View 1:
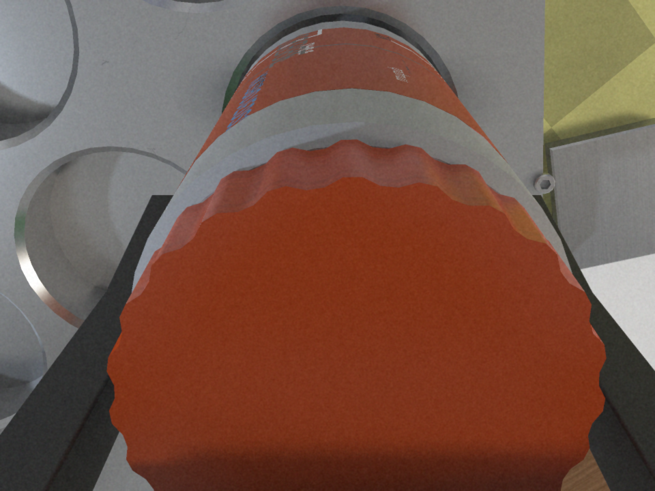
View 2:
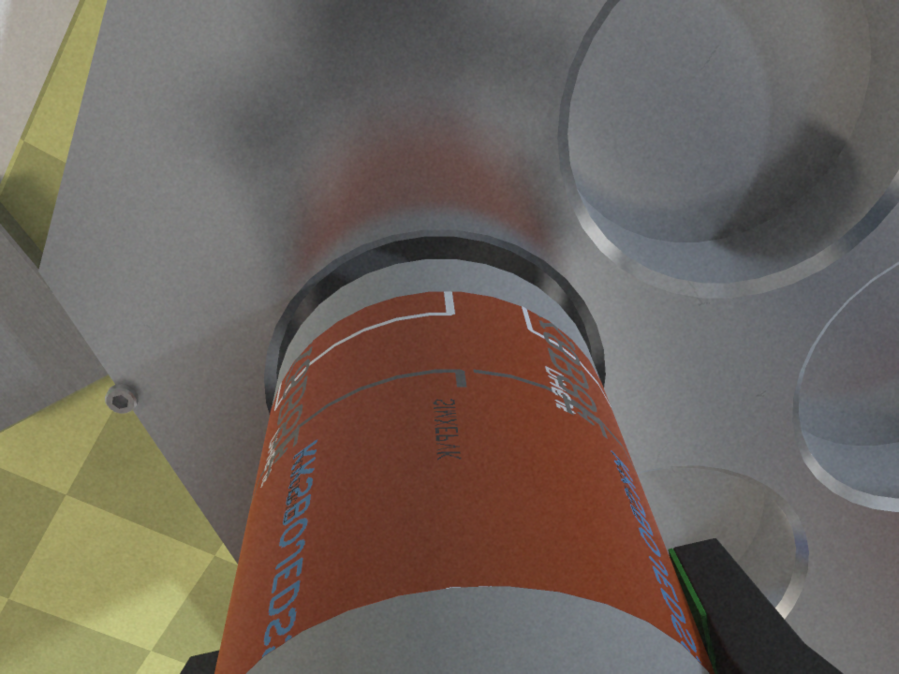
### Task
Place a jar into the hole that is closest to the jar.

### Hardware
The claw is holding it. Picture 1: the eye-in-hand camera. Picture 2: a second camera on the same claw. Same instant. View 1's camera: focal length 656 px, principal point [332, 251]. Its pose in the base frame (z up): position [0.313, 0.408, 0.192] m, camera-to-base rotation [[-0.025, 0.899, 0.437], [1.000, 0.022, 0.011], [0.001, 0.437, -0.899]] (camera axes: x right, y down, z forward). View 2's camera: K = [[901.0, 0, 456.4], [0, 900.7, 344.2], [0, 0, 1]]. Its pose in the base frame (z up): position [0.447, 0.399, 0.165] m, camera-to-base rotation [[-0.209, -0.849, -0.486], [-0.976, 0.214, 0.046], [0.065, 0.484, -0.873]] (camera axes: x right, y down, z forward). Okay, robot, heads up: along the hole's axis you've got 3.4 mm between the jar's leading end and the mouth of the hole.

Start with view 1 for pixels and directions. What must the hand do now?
It's lined up and straight, so guide it straight in.
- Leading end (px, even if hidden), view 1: [341, 136]
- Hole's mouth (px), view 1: [341, 132]
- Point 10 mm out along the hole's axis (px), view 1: [341, 143]
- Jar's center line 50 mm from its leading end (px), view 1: [345, 210]
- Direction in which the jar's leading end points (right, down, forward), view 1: [0.00, -0.44, 0.90]
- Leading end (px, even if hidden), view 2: [437, 399]
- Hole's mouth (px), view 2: [436, 388]
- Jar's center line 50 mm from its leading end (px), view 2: [453, 603]
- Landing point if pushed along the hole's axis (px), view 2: [436, 389]
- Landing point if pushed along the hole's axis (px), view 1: [341, 132]
